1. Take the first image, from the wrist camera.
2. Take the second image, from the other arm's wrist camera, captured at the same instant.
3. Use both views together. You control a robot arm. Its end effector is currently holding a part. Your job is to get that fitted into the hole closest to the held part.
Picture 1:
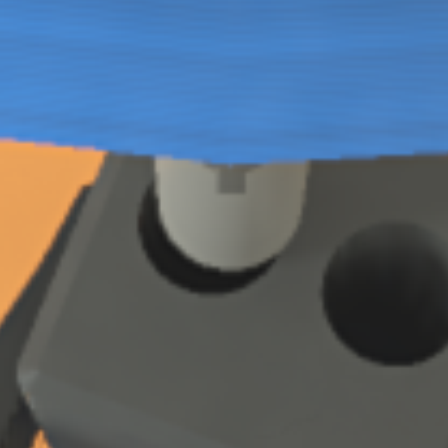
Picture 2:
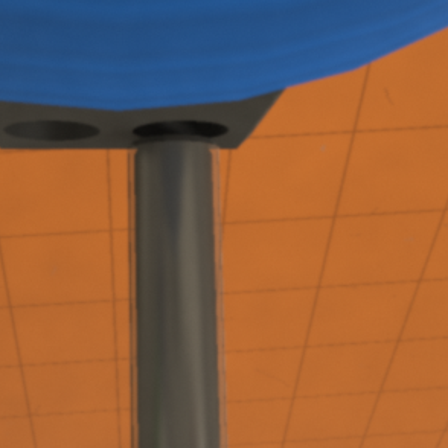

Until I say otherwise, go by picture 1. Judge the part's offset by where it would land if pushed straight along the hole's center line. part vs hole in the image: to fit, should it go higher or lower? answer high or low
low

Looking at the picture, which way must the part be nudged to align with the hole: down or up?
Down

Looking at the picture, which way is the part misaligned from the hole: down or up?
Up

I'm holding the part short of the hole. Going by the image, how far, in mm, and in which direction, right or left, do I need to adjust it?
2 mm, left
